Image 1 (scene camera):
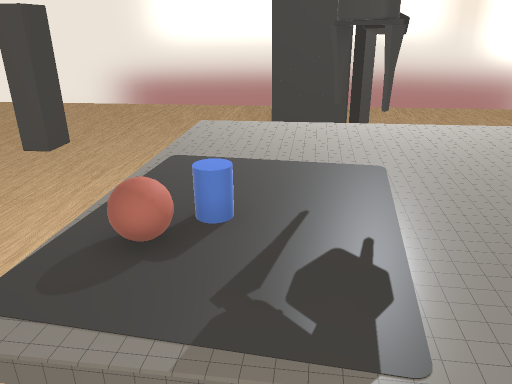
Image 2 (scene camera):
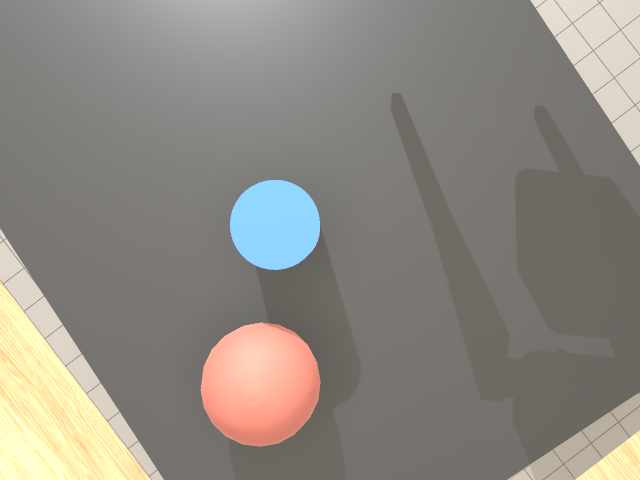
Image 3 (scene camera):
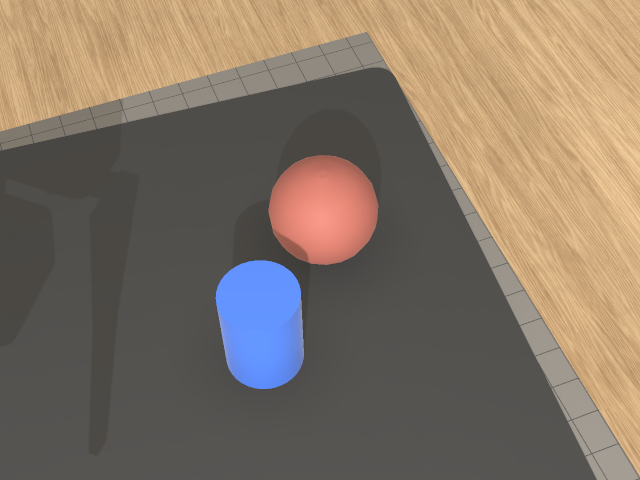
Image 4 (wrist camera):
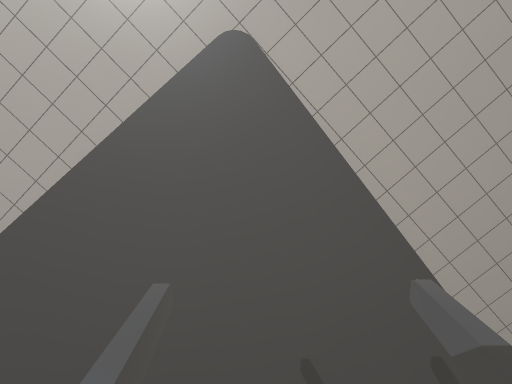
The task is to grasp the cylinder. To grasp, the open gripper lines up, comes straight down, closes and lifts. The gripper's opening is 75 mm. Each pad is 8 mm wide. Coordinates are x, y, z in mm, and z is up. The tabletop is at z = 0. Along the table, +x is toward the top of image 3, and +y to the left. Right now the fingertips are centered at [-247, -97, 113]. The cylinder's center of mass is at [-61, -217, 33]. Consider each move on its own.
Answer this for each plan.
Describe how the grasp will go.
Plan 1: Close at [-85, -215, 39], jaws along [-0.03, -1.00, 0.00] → It slips out as the fingers close.
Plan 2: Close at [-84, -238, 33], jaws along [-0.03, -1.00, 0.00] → A finger hits the cylinder on the way in.
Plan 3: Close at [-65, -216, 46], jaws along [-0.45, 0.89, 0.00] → It's held firmly, and lifts cleanly.
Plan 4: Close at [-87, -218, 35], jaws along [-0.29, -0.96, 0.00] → It slips out as the fingers close.
